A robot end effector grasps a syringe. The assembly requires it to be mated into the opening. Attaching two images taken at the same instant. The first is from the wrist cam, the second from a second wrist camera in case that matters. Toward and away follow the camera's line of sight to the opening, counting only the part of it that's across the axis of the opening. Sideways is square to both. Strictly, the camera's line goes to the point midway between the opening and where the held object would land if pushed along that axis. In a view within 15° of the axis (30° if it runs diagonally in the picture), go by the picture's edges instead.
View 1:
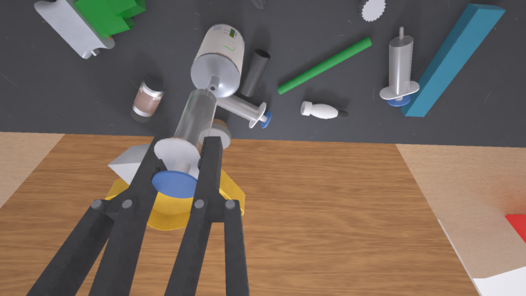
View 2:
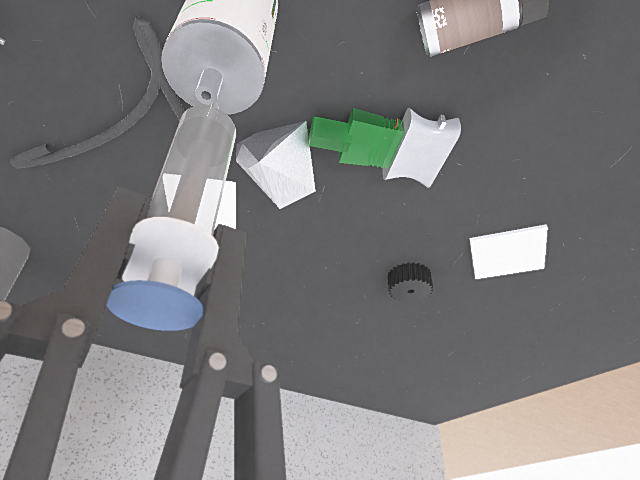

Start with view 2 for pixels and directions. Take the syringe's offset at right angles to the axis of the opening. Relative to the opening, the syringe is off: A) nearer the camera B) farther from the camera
B
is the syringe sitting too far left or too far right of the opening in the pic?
too far right
